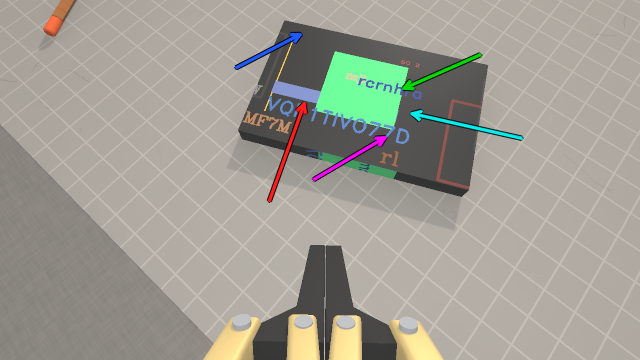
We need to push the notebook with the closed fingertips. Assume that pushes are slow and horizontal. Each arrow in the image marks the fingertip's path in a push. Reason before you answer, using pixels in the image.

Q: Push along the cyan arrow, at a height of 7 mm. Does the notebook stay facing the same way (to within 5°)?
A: Center of mass: [366, 101]
Path: [521, 138] to [412, 113]
Looking along the push, its line passes 2 mm left of the center of mass.
That leaves almost no lever to turn it.
Answer: Yes.
